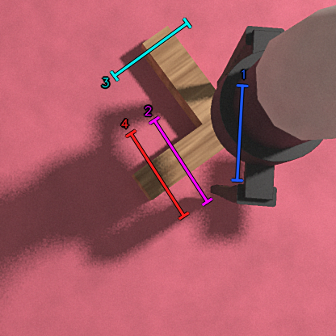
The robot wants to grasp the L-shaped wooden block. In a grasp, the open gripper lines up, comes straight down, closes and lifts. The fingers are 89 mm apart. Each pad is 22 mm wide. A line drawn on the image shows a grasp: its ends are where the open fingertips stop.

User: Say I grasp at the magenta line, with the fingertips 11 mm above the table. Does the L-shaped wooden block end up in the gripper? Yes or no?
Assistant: Yes
